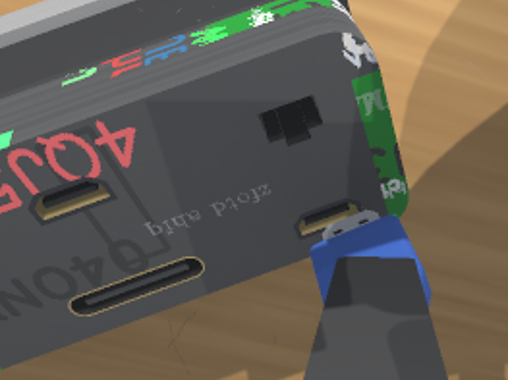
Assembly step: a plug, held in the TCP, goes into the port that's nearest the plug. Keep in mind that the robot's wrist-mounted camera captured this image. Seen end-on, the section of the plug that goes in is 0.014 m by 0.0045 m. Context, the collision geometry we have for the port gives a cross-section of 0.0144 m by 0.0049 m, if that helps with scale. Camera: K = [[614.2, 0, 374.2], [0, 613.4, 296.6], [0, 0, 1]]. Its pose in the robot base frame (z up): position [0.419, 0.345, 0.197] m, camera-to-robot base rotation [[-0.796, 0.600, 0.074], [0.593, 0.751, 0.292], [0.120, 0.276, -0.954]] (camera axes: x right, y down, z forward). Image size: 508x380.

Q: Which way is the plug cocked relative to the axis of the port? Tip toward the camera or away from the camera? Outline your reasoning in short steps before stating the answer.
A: If it were straight, the plug would be seen about 40° from end-on
It's seen about 34° from end-on
Its back end leans 40 - 34 = 6° toward the camera, so its tip points away from the camera
So: away
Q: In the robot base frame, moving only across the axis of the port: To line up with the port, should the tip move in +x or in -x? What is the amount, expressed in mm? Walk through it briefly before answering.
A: Move right ≈ -4.3 mm, along [-0.96, 0.29, 0.00]
Move away from the camera ≈ -1.9 mm, along [0.25, 0.83, -0.49]
x: -4.3 × -0.96 + -1.9 × 0.25 = 3.7 mm
So: +x, 3.7 mm
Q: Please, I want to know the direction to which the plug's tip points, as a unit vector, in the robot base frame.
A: [-0.13, -0.38, -0.92]
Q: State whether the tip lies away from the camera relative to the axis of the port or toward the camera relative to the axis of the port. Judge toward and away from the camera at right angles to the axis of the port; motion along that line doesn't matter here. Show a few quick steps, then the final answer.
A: Tip at (350, 224), port at (327, 217)
Gap along the axis ≈ 3.0 mm
Pushed straight in, it lands at (347, 216)
Its miss has a component of 6.3 px away from the camera
Scale that way ≈ 3.34 px/mm
Offset = 6.3 / 3.34 = 1.9 mm
So: away
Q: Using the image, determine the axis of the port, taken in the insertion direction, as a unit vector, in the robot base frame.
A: [-0.15, -0.47, -0.87]
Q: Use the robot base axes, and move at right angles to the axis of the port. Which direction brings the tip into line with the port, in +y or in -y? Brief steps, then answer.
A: Move right ≈ -4.3 mm, along [-0.96, 0.29, 0.00]
Move away from the camera ≈ -1.9 mm, along [0.25, 0.83, -0.49]
y: -4.3 × 0.29 + -1.9 × 0.83 = -2.8 mm
So: -y
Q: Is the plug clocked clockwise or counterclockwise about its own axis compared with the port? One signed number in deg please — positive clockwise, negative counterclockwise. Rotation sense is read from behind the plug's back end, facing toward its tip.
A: -3
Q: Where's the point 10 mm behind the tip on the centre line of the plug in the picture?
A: (359, 248)
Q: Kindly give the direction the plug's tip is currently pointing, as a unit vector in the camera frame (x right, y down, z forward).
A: [-0.23, -0.62, 0.75]
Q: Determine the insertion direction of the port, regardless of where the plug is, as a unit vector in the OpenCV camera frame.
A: [-0.26, -0.68, 0.69]
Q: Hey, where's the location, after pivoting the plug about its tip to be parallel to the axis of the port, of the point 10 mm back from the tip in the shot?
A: (360, 251)
